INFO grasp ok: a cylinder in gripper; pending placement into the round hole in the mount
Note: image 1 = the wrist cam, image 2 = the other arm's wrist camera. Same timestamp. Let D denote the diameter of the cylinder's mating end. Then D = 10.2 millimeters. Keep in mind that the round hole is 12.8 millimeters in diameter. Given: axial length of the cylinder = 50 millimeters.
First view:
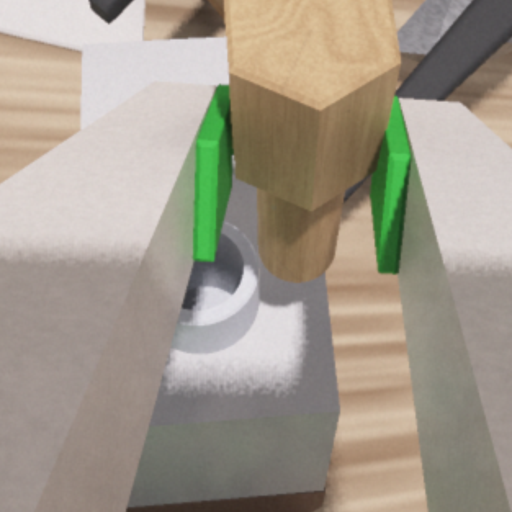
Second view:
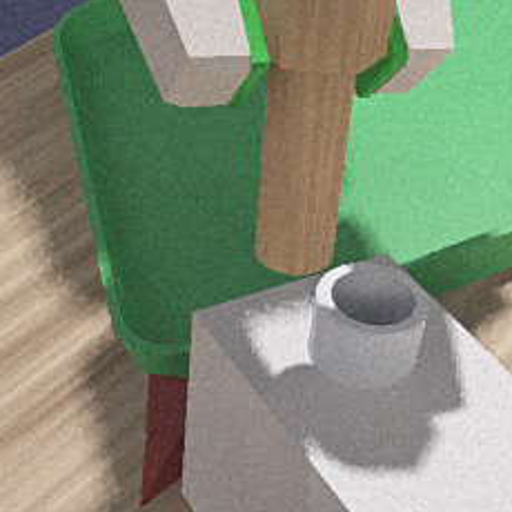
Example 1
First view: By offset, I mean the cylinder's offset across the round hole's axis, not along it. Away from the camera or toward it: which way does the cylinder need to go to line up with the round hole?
away
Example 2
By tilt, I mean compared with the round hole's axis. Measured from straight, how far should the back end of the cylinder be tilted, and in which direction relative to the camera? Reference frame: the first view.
4.3°, away from the camera
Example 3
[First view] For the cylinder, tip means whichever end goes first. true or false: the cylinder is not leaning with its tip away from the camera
false
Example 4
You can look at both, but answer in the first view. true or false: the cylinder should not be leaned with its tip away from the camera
true
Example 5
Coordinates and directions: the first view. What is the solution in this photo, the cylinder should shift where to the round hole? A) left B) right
A
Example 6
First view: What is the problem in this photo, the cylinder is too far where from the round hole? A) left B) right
B
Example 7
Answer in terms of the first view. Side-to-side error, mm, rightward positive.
13 mm
